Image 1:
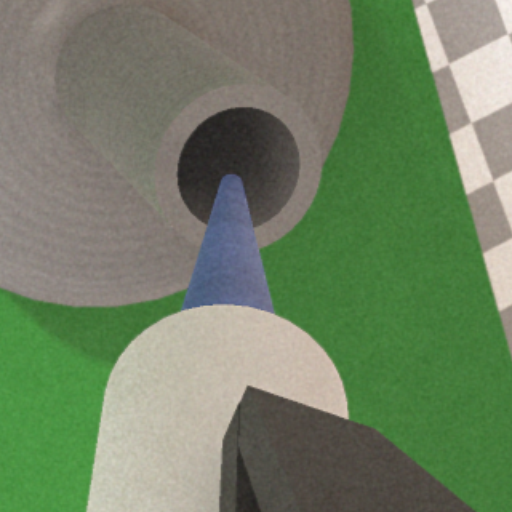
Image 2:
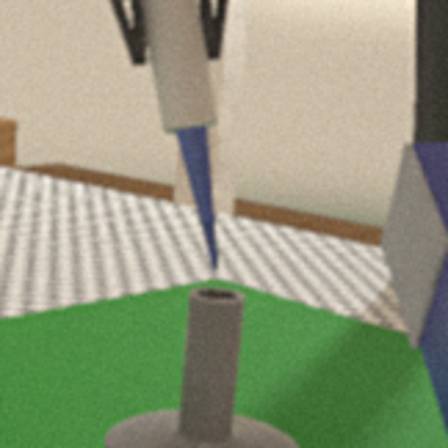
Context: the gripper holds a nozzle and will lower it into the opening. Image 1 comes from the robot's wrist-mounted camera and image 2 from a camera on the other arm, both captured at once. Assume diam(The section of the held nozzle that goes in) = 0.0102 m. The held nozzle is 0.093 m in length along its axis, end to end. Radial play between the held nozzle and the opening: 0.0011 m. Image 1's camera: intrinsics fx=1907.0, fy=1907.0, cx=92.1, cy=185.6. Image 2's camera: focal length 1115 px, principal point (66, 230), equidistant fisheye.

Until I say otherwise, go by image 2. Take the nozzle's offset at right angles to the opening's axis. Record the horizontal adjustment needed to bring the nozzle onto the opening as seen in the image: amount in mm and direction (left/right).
1 mm right

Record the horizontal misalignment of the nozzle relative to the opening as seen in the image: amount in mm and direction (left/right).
1 mm left

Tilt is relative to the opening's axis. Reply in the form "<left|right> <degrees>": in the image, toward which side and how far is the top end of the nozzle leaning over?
left 14

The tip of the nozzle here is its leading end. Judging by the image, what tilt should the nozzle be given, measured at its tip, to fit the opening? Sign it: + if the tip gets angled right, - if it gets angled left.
-14°

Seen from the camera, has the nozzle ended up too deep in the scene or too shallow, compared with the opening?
Too deep

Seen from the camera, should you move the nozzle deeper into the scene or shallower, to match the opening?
Shallower

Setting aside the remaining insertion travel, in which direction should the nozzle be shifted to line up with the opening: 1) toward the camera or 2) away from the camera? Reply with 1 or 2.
1

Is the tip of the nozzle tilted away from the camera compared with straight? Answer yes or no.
no
